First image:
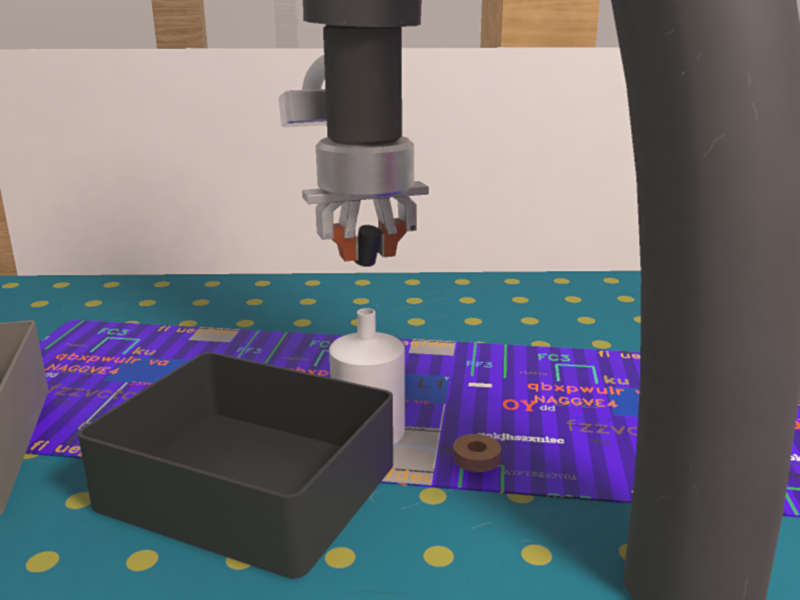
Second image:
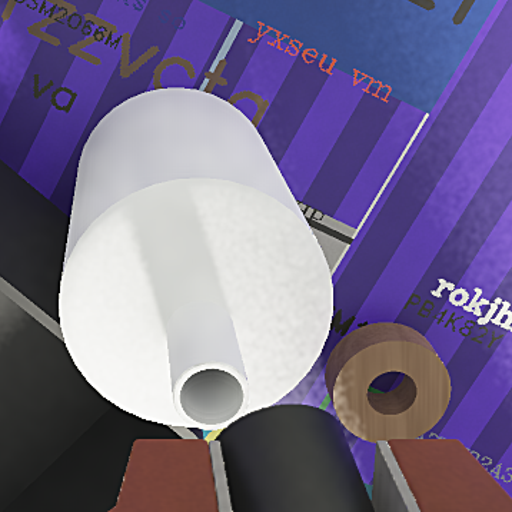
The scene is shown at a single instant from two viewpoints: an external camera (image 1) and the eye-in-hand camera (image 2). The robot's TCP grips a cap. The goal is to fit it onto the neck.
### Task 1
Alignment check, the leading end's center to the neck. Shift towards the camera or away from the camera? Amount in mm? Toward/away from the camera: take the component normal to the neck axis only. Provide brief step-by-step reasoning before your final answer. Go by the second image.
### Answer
The second image: leading end at (275, 447), neck at (211, 396)
The first image: leading end at (364, 260), neck at (366, 311)
Let g be the gap along the axis, d the offset away from the second image's camera, and s the offset to the right in the second image
s ≈ 7.1 mm
In the second image it looks 6.6 mm out along the axis: 0.58 g + 0.81 d - 0.03 s = 6.6
In the first image it looks 36.4 mm out along the axis: 0.92 g - 0.34 d + 0.18 s = 36.4
Solving: g = 32.6 mm, d = -15.0 mm
Final answer: away, 15.0 mm

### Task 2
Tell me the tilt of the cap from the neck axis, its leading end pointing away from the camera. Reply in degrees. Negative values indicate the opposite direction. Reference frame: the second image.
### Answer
-18

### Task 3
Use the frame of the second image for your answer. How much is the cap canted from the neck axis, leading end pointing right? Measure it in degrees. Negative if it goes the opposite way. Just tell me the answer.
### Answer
-3

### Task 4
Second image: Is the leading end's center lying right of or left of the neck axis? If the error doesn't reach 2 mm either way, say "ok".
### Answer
right

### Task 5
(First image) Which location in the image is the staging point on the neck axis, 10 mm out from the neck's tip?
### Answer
(365, 298)

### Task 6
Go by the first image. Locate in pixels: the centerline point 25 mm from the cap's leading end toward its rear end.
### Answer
(370, 231)

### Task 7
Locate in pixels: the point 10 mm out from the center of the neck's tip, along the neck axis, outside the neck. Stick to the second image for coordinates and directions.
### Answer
(218, 437)

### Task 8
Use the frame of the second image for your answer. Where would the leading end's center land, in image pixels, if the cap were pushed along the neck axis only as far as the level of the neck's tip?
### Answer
(237, 308)

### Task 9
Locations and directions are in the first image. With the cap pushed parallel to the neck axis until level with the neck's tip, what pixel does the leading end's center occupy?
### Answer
(365, 303)

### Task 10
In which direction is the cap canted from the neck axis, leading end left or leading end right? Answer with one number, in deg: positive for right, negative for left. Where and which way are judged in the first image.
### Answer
-11

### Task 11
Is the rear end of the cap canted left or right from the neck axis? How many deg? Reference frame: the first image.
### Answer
right, 11°
